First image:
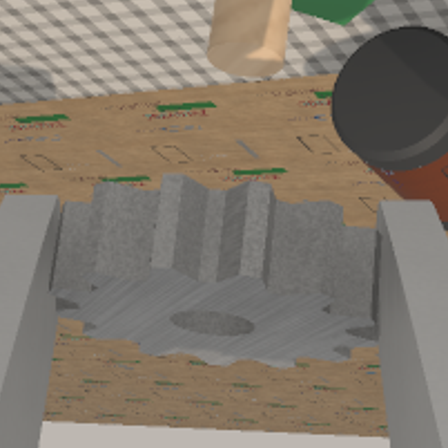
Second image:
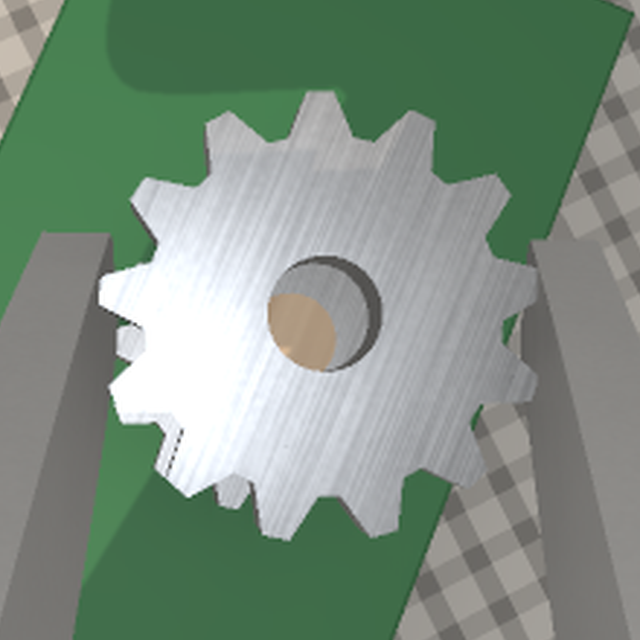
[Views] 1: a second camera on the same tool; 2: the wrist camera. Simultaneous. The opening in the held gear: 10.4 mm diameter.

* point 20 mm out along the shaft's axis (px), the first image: [225, 204]
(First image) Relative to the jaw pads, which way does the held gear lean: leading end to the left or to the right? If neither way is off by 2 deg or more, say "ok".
right
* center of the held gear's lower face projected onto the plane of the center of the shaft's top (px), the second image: [289, 332]
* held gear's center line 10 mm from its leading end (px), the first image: [213, 316]
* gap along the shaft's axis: 2.41 cm
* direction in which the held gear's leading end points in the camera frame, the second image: [-0.10, 0.12, 0.99]
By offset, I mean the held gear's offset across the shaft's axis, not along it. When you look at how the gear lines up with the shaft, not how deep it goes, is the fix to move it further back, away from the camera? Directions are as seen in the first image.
No
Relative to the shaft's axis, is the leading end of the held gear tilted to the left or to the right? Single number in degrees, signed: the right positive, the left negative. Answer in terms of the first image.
-1
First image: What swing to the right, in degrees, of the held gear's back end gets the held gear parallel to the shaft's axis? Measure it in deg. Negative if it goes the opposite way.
-1
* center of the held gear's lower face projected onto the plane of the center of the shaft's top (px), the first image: [246, 62]
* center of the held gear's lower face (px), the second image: [314, 317]
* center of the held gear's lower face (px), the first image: [221, 238]
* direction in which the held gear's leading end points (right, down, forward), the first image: [0.11, -0.91, 0.39]
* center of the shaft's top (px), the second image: [290, 339]
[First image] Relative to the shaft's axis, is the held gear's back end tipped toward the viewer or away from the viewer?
toward
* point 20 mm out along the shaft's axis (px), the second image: [310, 327]
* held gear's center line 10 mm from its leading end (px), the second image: [324, 313]
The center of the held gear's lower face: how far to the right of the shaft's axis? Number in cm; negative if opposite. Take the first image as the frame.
0.02
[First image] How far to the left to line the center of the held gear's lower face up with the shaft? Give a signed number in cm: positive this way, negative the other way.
0.02
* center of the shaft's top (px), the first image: [245, 60]
